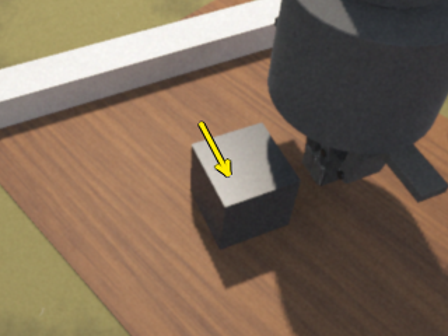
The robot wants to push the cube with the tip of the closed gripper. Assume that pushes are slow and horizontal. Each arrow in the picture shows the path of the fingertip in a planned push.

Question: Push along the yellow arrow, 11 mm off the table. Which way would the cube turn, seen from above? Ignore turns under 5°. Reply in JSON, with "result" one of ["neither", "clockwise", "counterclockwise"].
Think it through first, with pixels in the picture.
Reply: The push goes from (201, 124) to (227, 173).
In the picture, it goes mostly down.
The center of mass is at (241, 185). Projected to the push's height, it's at (239, 195).
The push's line passes through the center of mass.
Pushing down, through the center of mass, slides it with almost no turn.
Answer: {"result": "neither"}
